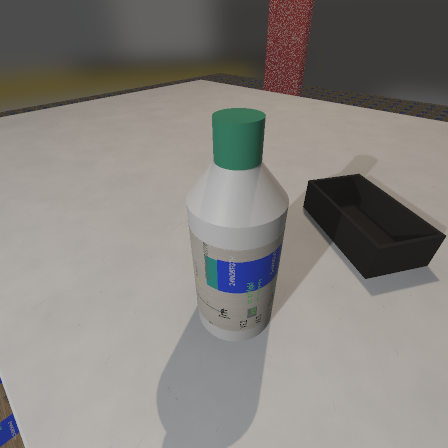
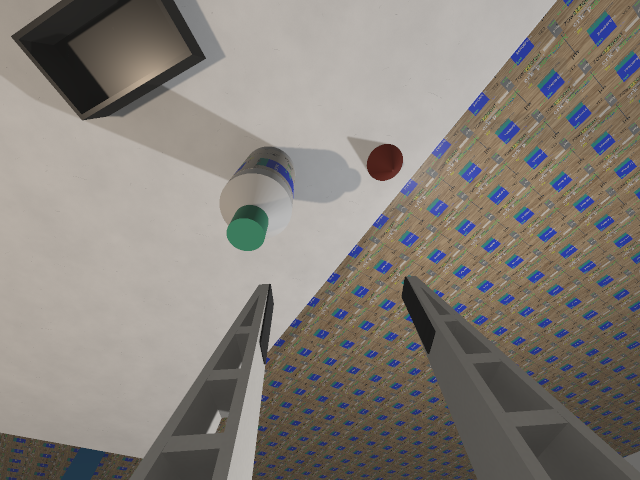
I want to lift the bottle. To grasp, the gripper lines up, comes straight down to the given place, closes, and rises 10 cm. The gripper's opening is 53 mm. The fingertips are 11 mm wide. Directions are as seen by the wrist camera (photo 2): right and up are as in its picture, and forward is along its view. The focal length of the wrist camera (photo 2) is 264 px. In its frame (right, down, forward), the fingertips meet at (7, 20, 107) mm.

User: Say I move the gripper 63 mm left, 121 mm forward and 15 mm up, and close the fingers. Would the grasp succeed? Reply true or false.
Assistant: false

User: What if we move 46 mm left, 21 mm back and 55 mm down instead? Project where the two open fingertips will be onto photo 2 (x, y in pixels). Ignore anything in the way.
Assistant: (116, 477) and (281, 464)

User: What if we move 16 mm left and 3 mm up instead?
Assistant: (233, 286) and (364, 279)

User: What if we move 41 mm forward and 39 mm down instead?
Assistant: (285, 349) and (380, 343)

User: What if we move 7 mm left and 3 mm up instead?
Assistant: (256, 286) and (386, 279)
